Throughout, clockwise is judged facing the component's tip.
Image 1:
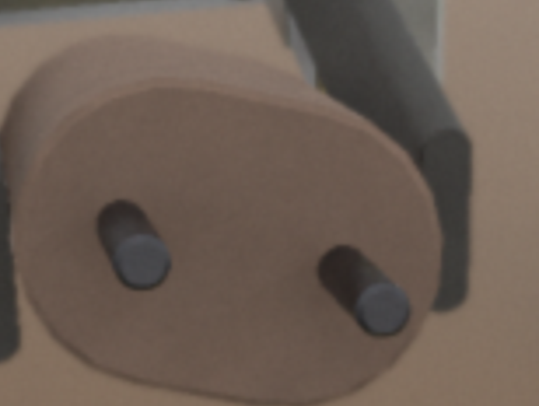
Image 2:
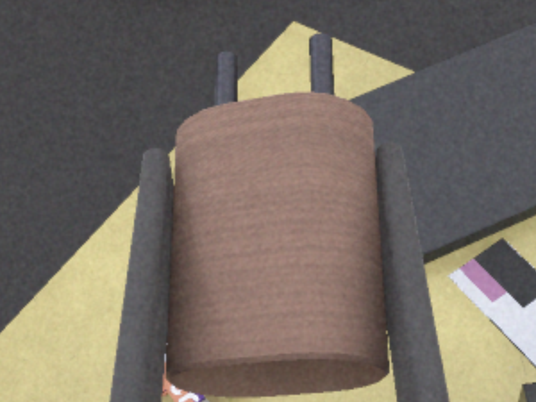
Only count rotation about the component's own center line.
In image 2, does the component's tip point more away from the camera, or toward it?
away

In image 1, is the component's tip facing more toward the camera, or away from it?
toward

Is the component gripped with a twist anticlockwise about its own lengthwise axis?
no
